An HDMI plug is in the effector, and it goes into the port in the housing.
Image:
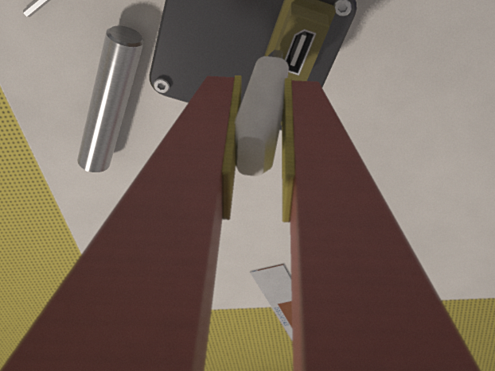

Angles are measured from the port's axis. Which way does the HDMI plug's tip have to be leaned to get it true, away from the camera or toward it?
Toward
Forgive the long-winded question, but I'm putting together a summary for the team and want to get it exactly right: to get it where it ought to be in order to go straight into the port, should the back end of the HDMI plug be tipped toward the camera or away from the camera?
Away
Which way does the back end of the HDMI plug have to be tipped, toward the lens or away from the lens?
Away from the lens
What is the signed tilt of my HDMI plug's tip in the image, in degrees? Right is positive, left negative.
4°
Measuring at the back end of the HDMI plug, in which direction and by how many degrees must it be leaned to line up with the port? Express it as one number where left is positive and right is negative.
-4°
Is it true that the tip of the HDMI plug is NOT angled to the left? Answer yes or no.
yes
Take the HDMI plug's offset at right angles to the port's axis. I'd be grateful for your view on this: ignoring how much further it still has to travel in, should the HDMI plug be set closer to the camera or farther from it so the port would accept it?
closer
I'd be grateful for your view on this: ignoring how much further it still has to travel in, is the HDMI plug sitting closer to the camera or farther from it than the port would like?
farther
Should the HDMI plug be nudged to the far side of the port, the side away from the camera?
No
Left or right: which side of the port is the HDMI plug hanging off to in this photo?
left
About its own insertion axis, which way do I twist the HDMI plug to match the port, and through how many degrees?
Clockwise, through 15 degrees.
